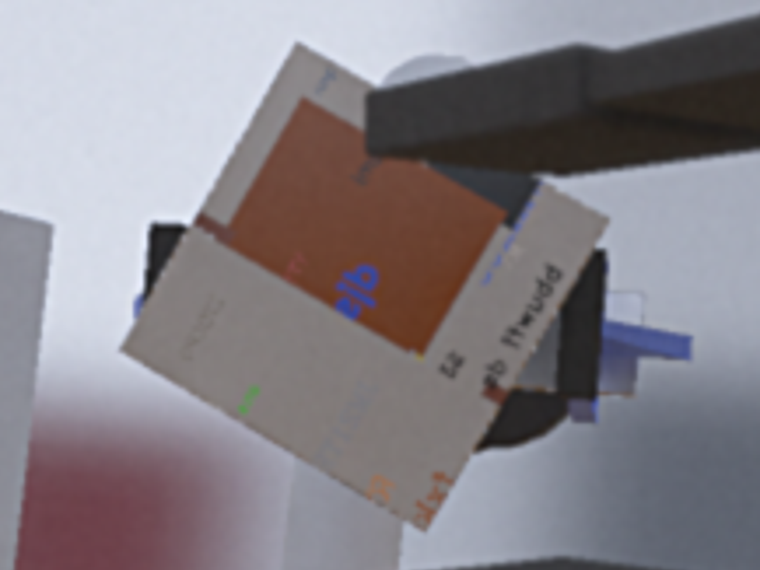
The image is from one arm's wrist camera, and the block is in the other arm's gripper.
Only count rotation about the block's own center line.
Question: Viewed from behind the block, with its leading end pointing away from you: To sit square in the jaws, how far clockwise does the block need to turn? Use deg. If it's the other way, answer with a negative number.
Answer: 26

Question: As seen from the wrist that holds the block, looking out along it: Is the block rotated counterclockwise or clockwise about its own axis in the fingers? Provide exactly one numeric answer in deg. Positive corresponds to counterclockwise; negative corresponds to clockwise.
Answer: 26
